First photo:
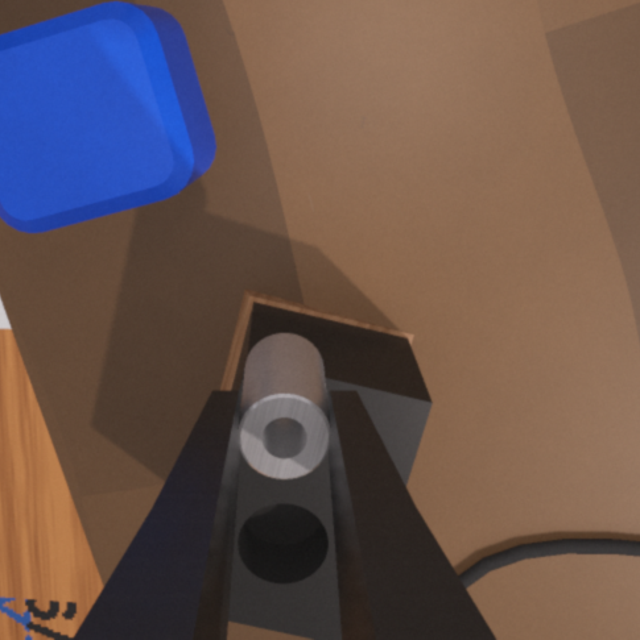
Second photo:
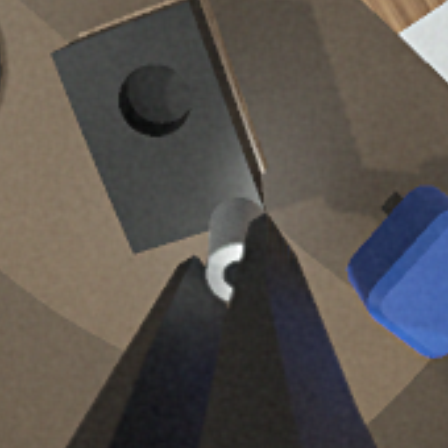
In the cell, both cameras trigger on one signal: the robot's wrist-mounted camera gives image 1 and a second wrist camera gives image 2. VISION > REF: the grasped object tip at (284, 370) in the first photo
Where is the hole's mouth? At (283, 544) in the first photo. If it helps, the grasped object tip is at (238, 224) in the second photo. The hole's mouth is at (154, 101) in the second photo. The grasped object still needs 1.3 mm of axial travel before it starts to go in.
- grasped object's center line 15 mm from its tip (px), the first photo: (284, 411)
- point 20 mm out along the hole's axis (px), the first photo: (282, 622)
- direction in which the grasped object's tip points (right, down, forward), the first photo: [0.00, -0.25, 0.97]
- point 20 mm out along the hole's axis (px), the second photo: (141, 125)
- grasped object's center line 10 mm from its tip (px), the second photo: (238, 244)
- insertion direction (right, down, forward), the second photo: [0.00, -0.25, 0.97]
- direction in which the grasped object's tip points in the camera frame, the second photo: [0.00, -0.25, 0.97]
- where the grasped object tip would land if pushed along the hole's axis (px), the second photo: (238, 222)
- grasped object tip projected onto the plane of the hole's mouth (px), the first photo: (284, 366)
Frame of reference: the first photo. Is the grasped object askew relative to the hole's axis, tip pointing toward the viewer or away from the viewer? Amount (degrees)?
0°
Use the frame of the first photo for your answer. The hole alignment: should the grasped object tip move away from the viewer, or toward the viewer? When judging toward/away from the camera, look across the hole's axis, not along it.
away
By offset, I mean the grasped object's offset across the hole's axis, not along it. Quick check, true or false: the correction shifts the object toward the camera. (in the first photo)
False
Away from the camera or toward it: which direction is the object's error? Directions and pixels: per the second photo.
Away from the camera.
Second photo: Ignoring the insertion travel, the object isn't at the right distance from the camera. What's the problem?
It's too far from the camera.
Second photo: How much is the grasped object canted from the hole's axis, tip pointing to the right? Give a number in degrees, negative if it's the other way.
0
